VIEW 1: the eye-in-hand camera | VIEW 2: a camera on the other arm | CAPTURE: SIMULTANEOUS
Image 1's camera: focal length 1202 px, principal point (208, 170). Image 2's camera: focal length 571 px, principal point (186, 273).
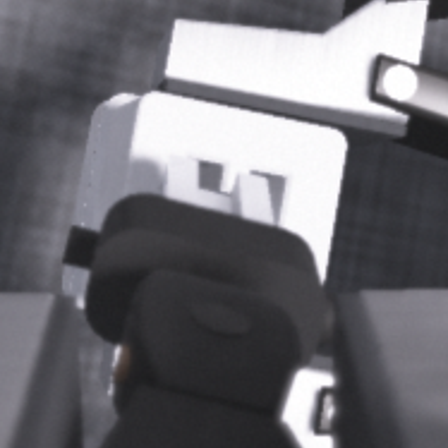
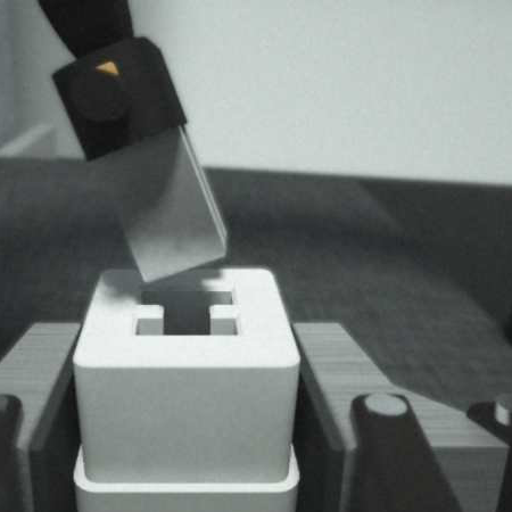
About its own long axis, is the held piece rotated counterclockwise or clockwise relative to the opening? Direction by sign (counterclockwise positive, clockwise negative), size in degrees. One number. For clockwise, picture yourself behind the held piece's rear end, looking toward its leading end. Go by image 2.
-3

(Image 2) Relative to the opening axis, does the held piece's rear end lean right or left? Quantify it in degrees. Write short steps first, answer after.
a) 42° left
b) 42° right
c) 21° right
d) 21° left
Leading end at (189, 259)
30 mm back along its center line: (110, 61)
If it were straight, that would be at (189, 43)
The difference has a component of 82.1 px left
At about 7.54 px/mm, that's 82.1 / 7.54 = 10.9 mm
Its rear end leans asin(10.9 / 30) = 21° that way, so its leading end points right
So: d

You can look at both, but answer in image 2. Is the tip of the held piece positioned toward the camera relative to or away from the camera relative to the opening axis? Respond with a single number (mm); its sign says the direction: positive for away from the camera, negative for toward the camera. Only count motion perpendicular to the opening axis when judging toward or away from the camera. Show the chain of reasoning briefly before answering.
Image 2: leading end at (189, 259), opening at (186, 308)
Image 1: leading end at (204, 209), opening at (229, 219)
Let g be the gap along the axis, d the offset away from image 2's camera, and s the offset to the right in image 2
s ≈ 0.4 mm
In image 2 it looks 7.3 mm out along the axis: 0.88 g + 0.47 d = 7.3
In image 1 it looks -3.1 mm out along the axis: 0.27 g - 0.95 d + 0.13 s = -3.1
Solving: g = 5.7 mm, d = 4.9 mm
So: 4.9

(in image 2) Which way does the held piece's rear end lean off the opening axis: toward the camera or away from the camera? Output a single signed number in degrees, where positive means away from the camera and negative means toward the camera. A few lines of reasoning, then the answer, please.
If it were straight, the held piece would be seen about 67° from end-on
It's seen about 78° from end-on
Its rear end leans 78 - 67 = 11° away from the camera, so its leading end points toward the camera
So: 11

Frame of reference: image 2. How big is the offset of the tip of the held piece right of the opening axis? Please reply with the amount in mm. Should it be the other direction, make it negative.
0.4
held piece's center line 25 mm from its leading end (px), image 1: (205, 288)
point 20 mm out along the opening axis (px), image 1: (277, 221)
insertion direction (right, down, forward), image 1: [-0.26, 0.03, 0.97]
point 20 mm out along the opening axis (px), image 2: (186, 173)
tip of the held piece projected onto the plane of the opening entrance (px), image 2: (189, 293)
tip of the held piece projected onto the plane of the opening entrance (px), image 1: (193, 209)

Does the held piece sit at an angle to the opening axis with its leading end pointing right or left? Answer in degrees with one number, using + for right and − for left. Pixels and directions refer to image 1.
14

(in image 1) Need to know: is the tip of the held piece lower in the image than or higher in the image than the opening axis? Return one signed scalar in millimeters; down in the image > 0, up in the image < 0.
-1.3

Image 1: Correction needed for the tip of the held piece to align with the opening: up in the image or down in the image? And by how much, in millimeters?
1.3 mm down
